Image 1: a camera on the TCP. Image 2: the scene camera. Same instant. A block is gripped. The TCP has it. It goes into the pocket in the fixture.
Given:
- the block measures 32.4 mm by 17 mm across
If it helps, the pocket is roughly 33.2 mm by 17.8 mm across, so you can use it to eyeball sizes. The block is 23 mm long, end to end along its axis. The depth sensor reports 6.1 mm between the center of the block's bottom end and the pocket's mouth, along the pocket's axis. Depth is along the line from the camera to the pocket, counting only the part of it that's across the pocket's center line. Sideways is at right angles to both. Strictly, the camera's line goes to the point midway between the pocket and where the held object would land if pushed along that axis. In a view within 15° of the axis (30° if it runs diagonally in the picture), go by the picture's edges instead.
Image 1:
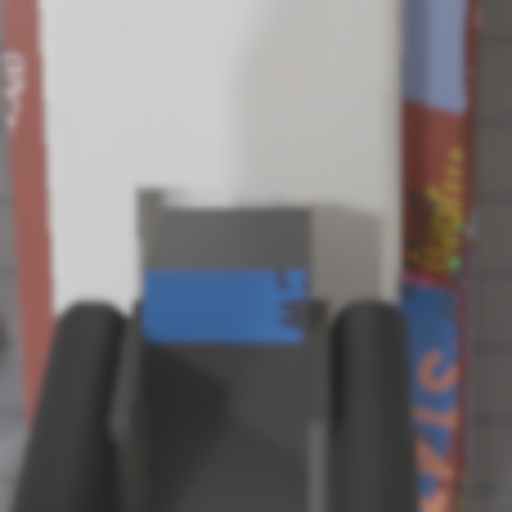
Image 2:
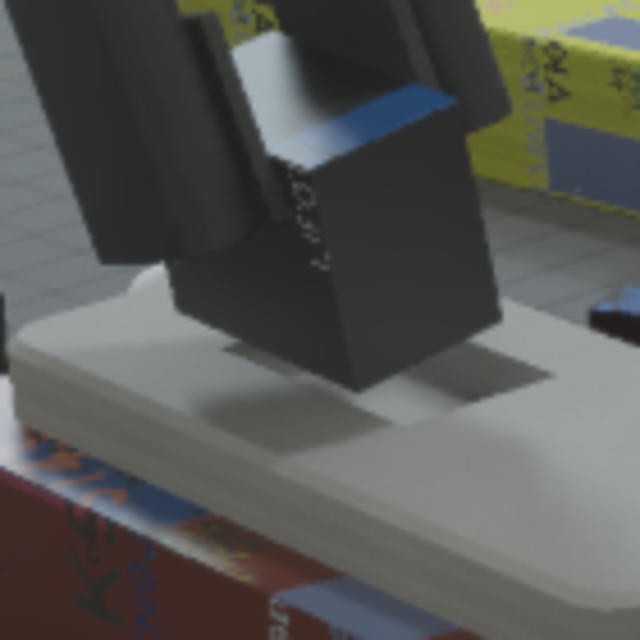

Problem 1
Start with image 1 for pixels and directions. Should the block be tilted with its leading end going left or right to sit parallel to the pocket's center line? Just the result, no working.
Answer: Right
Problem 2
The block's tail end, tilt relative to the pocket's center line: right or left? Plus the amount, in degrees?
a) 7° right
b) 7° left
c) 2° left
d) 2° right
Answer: a
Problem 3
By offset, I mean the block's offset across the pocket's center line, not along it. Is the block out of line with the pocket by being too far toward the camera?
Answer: Yes
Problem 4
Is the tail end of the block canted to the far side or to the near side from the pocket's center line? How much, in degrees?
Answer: 6° to the near side
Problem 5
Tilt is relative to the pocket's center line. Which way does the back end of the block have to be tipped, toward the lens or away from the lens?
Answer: Away from the lens
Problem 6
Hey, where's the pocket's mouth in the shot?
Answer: [209, 319]
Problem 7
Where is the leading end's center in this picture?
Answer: [240, 339]
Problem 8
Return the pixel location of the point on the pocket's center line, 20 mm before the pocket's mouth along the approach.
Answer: [169, 385]
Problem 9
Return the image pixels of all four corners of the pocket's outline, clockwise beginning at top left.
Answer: [133, 185], [280, 191], [283, 448], [143, 439]
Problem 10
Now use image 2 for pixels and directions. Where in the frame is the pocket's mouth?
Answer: [386, 361]
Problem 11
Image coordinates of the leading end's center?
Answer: [337, 316]
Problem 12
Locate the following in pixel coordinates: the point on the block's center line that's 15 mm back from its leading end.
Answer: [307, 177]
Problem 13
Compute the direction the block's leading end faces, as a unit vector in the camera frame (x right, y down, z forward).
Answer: [0.14, 0.94, 0.30]
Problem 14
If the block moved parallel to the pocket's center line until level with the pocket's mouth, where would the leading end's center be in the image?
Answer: [342, 376]
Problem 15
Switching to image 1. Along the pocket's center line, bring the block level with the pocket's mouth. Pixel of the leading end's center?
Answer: [251, 320]
